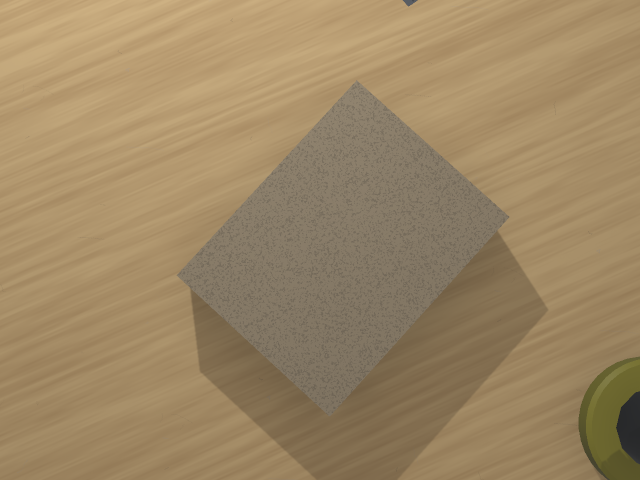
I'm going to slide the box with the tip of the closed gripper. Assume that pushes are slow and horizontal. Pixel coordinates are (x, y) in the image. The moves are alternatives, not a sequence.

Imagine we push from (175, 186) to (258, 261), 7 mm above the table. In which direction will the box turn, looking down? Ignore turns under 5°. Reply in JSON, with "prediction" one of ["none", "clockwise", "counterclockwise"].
{"prediction": "counterclockwise"}

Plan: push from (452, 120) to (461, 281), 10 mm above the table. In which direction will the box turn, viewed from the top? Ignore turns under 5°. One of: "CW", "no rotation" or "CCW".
CW

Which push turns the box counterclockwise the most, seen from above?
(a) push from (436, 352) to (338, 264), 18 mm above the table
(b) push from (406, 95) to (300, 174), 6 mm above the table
(b)

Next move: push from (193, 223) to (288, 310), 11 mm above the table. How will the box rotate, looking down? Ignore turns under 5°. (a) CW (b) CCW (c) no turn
b

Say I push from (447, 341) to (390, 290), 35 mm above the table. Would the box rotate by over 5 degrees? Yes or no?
No

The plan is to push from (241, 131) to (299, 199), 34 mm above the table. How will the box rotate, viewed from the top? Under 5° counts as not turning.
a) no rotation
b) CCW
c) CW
a

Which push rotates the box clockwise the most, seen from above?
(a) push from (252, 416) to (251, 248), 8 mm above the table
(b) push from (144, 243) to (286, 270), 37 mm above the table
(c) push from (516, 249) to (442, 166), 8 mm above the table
(a)
